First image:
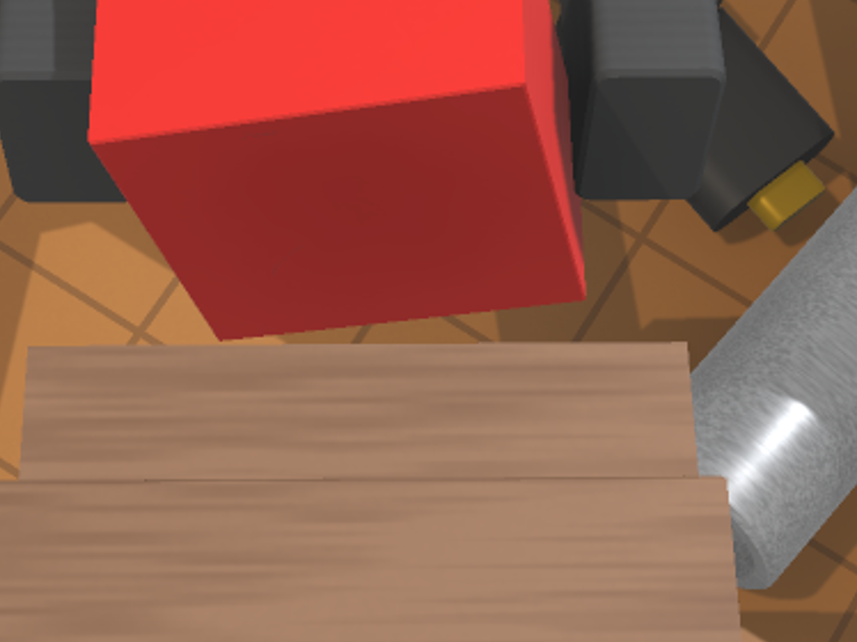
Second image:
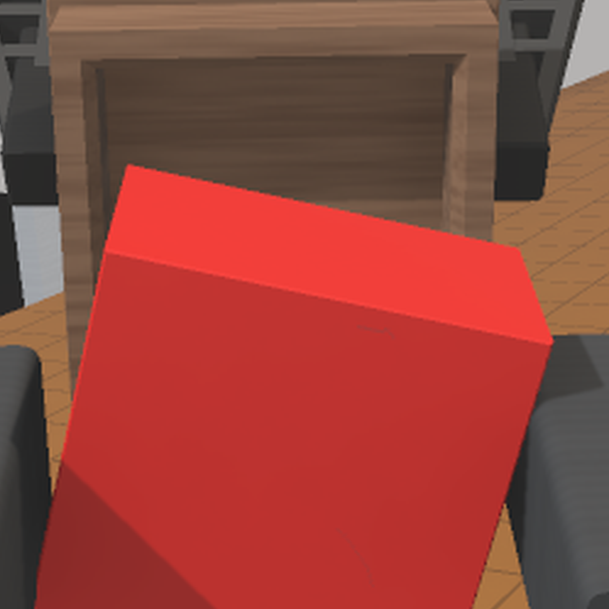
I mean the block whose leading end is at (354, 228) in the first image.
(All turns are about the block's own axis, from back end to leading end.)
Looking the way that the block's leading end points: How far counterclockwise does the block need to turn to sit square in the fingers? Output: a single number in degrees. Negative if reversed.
13.7
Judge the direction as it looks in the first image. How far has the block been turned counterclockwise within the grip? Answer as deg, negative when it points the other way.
13.7
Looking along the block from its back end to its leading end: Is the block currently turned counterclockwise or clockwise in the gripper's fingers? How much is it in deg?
13.7° clockwise
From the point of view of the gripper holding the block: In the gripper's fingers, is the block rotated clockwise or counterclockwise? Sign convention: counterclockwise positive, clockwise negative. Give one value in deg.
-13.7
